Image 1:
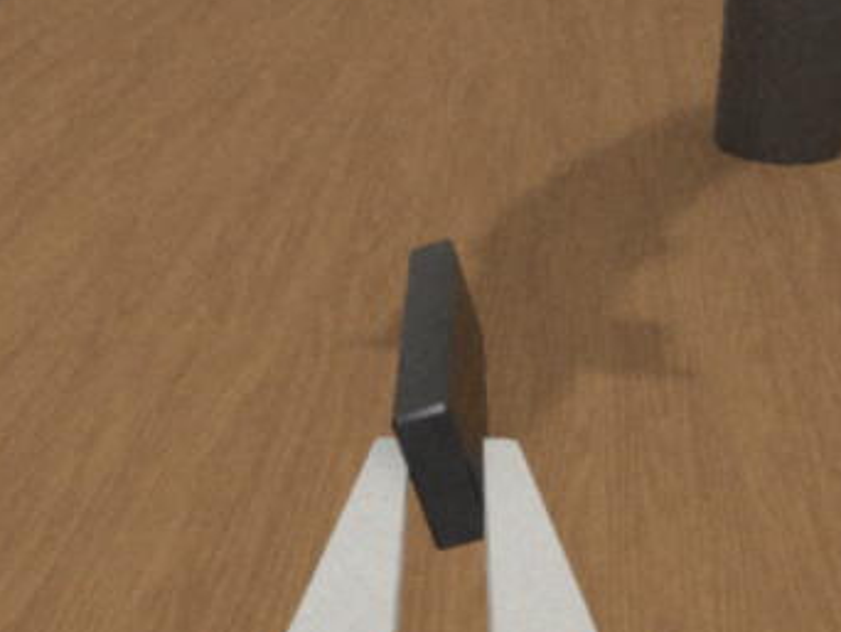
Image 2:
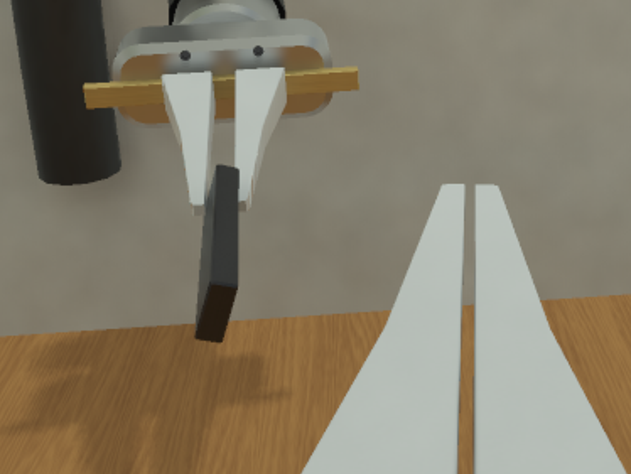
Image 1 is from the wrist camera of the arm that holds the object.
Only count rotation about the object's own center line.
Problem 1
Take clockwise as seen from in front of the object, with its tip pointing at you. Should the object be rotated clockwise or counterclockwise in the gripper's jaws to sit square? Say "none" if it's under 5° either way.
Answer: counterclockwise
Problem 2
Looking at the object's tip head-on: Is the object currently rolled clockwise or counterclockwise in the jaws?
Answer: clockwise
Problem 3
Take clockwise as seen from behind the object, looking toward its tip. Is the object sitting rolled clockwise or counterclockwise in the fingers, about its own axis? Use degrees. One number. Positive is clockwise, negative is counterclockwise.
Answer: -19
